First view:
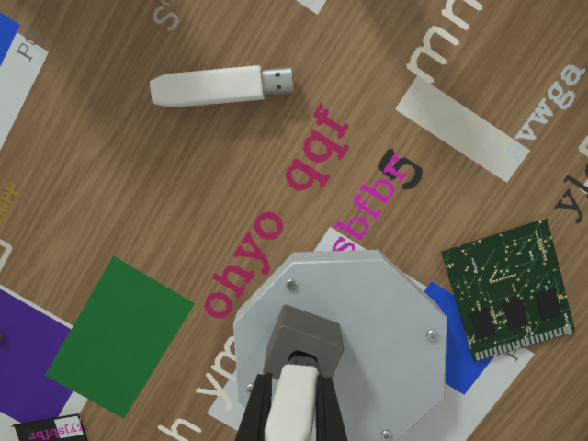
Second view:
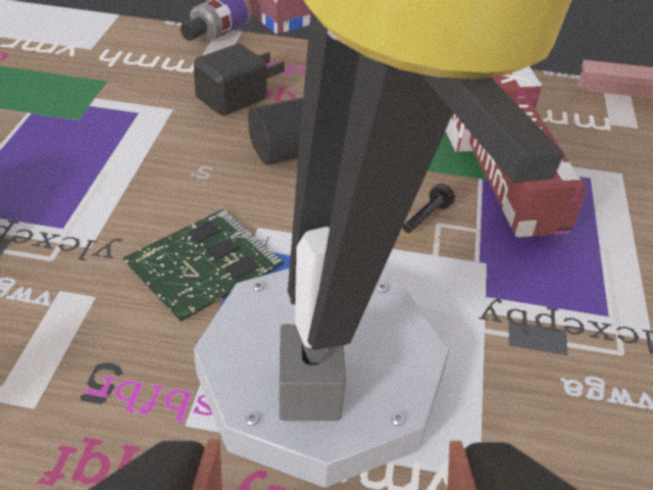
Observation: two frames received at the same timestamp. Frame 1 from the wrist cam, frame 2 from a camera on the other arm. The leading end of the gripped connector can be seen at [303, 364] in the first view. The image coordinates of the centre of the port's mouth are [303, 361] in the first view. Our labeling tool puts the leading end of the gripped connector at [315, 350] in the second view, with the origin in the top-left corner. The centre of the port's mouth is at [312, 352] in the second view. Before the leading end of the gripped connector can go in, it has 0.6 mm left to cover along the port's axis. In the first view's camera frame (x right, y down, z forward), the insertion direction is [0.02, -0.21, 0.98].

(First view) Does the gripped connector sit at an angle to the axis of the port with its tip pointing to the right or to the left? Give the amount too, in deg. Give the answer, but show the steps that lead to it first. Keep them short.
Tip at [303, 364]
30 mm back along its center line: [293, 408]
If it were straight, that would be at [302, 412]
The difference has a component of 8.7 px to the left
At about 3.29 px/mm, that's 8.7 / 3.29 = 2.6 mm
Its rear end leans asin(2.6 / 30) = 5° that way, so its tip points to the right
So: Right, 5°
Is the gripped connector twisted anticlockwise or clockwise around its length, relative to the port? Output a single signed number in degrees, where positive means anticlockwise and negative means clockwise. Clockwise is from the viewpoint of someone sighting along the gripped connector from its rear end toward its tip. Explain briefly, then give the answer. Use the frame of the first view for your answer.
Across its tip, its midline runs from [289, 363] to [316, 365]
Matched to the port, that would run from [290, 359] to [315, 369]
So it's rolled about 18° anticlockwise
So: +18
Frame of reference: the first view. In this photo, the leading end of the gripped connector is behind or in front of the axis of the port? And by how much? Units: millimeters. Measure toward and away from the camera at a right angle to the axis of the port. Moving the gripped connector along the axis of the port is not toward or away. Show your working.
The first view: tip at [303, 364], port at [303, 361]
The second view: tip at [315, 350], port at [312, 352]
Let g be the gap along the axis, d the offset away from the first view's camera, and s the offset to the right in the first view
s ≈ 0.0 mm
In the first view it looks 1.2 mm out along the axis: 0.46 g + 0.89 d = 1.2
In the second view it looks 1.0 mm across the axis (right is positive): 0.92 d - 0.4 s = 1.0
Solving: g = 0.5 mm, d = 1.1 mm
So: Behind, 1.1 mm
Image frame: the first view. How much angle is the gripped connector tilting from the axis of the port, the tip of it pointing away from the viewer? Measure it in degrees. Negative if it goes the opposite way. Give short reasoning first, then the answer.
If it were straight, the gripped connector would be seen about 28° from end-on
It's seen about 26° from end-on
Its rear end leans 28 - 26 = 2° toward the viewer, so its tip points away from the viewer
So: +2
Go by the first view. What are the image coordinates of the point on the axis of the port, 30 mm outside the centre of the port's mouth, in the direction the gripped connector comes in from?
[302, 408]
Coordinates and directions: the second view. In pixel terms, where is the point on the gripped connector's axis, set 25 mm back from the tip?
[318, 304]
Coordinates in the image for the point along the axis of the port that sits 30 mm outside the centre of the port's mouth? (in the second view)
[315, 288]
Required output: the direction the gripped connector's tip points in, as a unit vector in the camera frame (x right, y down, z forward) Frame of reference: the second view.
[-0.05, 0.66, 0.75]
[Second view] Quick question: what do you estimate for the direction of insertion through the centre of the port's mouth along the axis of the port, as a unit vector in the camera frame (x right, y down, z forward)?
[-0.05, 0.73, 0.68]
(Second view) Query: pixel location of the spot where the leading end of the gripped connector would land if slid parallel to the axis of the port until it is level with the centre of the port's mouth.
[315, 351]
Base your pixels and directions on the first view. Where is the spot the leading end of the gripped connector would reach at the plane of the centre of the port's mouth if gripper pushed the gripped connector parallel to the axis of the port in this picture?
[303, 363]
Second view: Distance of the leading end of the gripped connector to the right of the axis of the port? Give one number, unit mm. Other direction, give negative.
+1.0
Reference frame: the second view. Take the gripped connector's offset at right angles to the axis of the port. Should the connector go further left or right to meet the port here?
left
